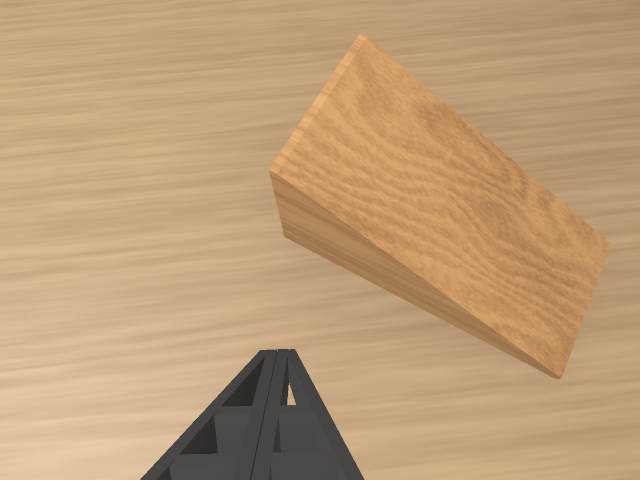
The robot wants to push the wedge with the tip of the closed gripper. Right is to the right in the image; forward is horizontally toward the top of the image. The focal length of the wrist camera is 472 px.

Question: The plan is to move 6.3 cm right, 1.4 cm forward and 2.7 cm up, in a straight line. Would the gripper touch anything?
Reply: No.
